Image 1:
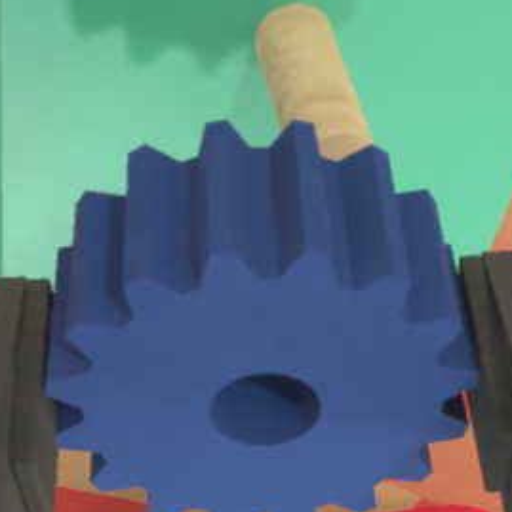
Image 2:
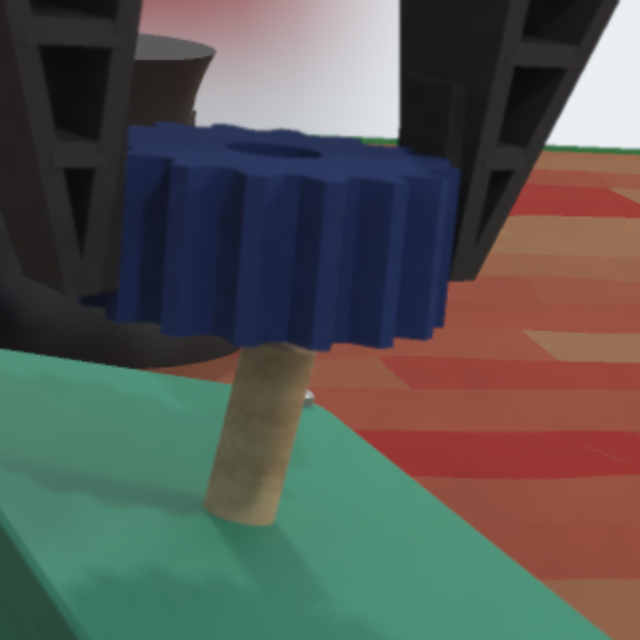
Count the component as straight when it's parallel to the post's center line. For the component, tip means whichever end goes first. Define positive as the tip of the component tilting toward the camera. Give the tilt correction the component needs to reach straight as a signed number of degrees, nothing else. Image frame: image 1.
5

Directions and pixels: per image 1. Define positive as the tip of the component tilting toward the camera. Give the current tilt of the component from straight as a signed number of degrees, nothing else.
-5

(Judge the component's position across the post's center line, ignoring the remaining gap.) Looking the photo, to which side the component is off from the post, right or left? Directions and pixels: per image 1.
Left

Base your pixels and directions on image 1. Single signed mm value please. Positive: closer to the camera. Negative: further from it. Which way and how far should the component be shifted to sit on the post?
6.8

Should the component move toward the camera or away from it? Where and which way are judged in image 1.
toward

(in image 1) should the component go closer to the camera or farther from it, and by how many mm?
closer to the camera, 6.8 mm

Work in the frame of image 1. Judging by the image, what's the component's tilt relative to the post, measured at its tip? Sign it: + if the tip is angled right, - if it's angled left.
8°

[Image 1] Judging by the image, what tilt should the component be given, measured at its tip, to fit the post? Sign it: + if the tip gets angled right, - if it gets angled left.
-8°
